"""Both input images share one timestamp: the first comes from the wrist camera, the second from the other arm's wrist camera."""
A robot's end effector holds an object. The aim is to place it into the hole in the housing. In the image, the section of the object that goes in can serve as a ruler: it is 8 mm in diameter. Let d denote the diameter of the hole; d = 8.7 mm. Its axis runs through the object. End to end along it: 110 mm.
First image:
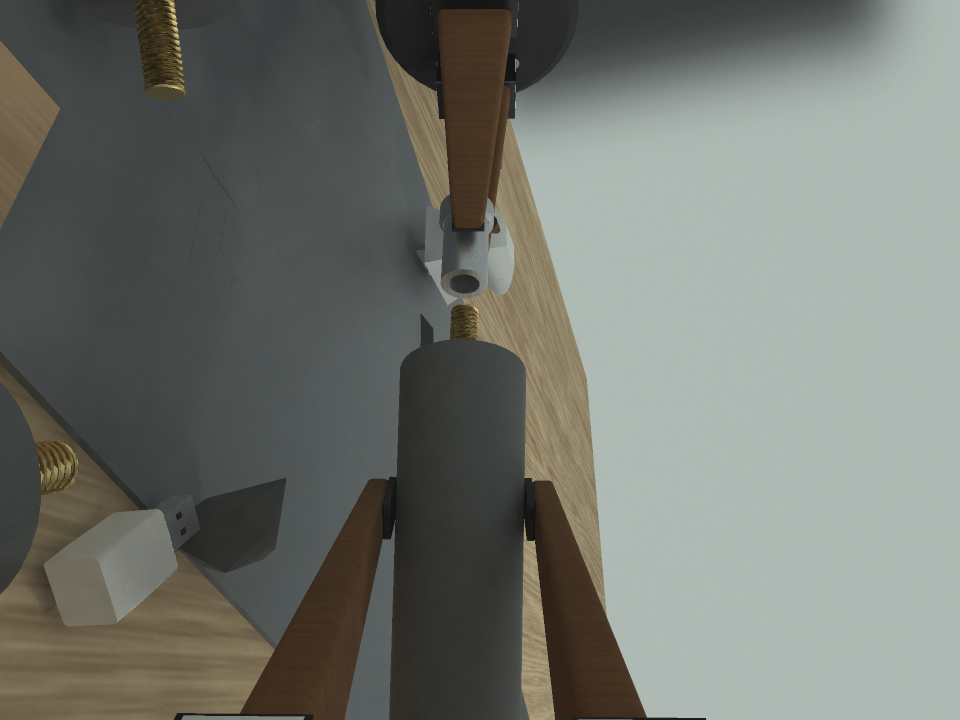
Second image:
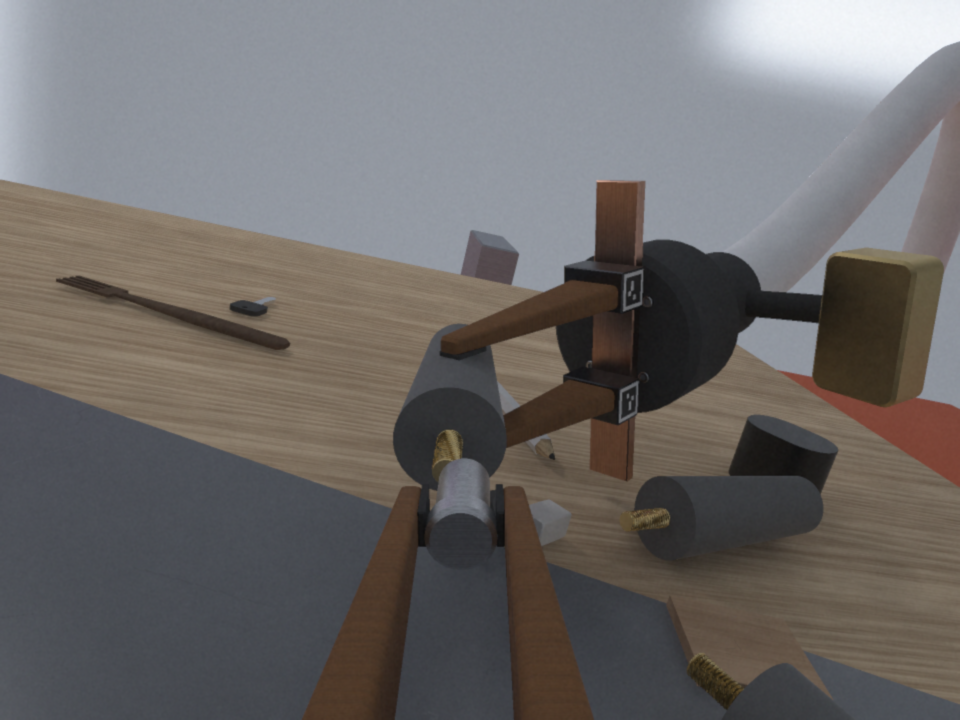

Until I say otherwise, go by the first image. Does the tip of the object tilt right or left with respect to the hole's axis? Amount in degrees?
left, 1°
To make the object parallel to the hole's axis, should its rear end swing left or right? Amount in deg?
left, 1°
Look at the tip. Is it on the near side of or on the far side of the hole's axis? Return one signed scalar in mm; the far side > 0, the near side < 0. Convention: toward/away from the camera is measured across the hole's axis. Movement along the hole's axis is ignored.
5.1
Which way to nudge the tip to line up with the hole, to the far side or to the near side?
near side
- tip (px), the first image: (464, 311)
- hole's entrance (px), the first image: (464, 284)
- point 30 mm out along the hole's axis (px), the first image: (460, 375)
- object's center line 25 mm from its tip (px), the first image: (462, 387)
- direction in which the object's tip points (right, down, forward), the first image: [0.01, -0.85, 0.53]
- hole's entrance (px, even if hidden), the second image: (464, 481)
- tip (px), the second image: (446, 472)
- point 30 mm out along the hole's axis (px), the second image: (467, 437)
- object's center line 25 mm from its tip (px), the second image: (450, 435)
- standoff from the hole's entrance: 5.7 mm
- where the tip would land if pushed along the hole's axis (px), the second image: (444, 481)
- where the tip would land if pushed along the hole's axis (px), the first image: (465, 295)
